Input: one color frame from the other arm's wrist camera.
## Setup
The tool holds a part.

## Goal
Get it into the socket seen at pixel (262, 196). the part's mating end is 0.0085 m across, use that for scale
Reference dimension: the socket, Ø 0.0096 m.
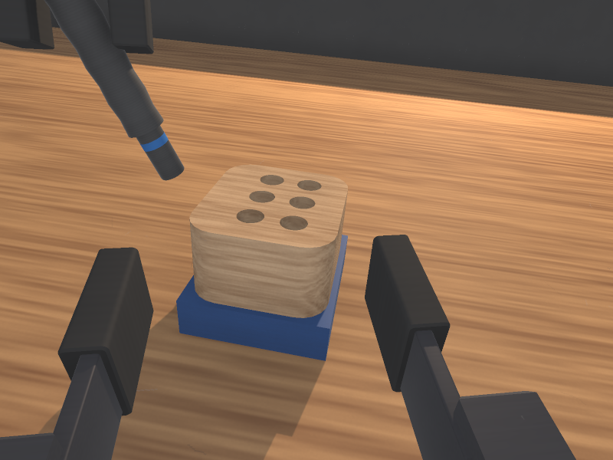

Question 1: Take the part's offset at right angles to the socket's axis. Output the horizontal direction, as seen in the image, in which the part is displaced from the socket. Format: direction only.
left
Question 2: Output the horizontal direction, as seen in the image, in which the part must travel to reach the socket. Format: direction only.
right
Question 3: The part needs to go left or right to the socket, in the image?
Right
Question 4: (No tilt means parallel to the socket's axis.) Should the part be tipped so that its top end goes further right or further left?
right
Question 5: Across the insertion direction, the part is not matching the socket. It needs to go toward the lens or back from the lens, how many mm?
Back from the lens, 3.1 mm.
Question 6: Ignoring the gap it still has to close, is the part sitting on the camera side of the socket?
Yes
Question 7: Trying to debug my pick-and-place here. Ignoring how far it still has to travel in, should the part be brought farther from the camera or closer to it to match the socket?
Farther
